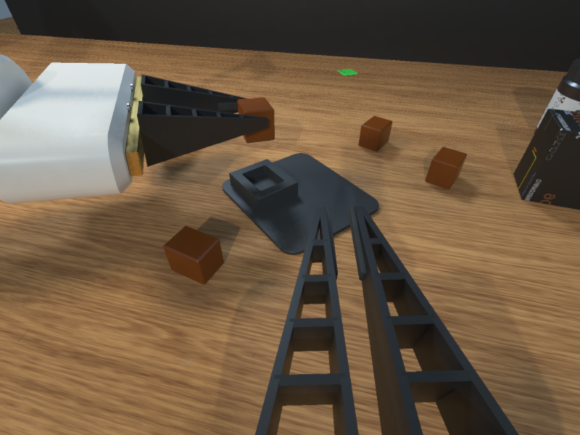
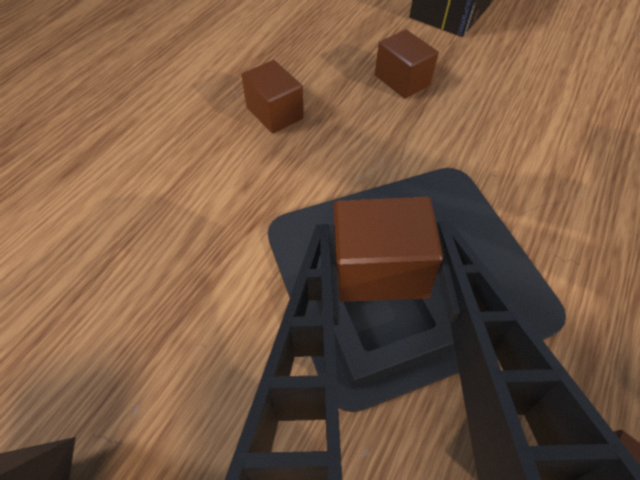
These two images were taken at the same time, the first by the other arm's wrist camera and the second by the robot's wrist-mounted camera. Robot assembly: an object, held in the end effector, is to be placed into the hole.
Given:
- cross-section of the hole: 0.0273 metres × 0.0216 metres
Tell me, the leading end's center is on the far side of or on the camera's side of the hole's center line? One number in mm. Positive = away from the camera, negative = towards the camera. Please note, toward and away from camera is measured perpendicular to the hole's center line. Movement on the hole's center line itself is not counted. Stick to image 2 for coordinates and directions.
-3
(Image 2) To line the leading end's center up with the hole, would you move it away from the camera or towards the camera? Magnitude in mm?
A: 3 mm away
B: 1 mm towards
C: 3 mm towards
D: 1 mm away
A
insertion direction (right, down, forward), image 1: [0.00, 0.75, 0.66]
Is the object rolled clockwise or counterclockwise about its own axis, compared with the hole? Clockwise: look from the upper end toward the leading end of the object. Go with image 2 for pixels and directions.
clockwise
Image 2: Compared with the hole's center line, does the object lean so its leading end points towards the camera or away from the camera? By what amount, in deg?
towards, 1°
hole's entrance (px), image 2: (388, 311)
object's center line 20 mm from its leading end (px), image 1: (255, 106)
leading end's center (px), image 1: (256, 134)
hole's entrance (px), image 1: (262, 177)
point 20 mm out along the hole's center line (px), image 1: (261, 154)
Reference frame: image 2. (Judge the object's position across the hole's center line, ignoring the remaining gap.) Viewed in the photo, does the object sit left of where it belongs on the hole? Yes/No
Yes
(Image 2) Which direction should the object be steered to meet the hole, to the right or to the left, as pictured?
It should be steered to the right.
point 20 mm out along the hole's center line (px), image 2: (397, 286)
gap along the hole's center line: 32 mm
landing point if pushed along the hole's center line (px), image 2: (368, 314)
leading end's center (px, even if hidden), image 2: (380, 270)
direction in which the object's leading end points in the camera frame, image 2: [0.05, 0.57, 0.82]
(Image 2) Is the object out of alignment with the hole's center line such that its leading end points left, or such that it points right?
right
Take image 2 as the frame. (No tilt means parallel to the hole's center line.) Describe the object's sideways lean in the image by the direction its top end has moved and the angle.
Left, 4°
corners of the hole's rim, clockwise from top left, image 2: (341, 297), (409, 275), (437, 326), (365, 352)
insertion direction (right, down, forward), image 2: [-0.01, 0.55, 0.84]
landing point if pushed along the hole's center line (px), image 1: (259, 172)
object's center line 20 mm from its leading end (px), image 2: (385, 230)
